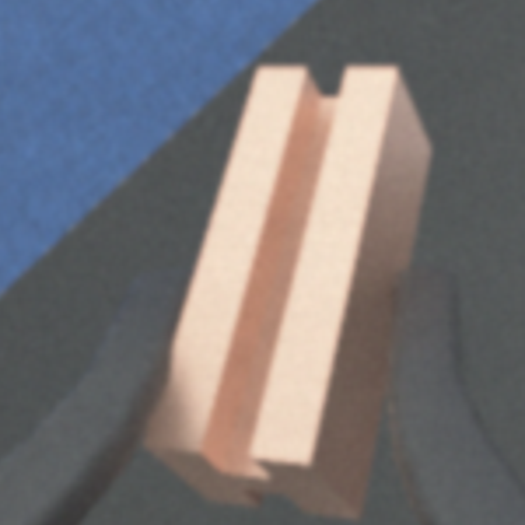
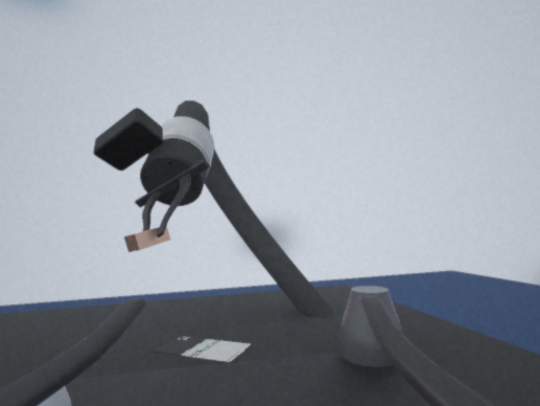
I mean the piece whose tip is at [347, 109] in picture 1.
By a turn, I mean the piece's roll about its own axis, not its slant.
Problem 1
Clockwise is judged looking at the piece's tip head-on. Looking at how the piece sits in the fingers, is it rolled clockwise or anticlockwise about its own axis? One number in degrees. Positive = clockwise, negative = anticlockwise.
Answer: 13
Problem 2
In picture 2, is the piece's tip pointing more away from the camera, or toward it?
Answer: toward
